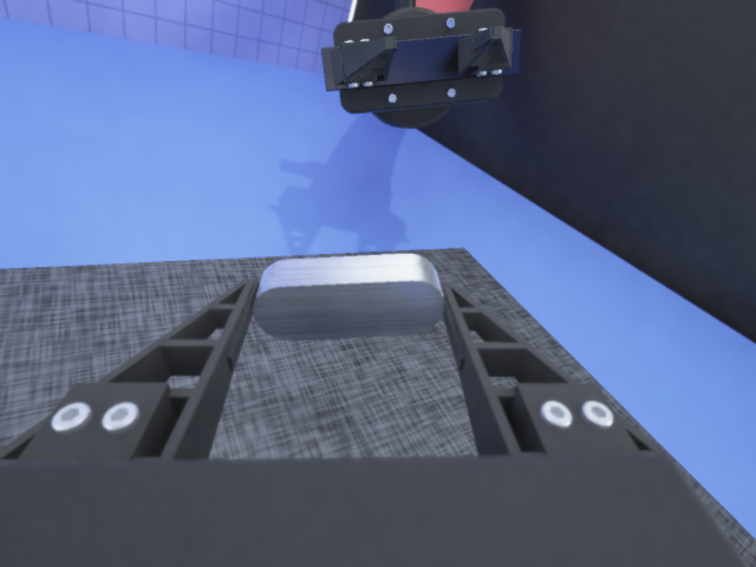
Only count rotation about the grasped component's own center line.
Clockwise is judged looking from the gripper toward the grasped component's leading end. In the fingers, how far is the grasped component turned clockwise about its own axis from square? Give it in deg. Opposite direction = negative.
-5
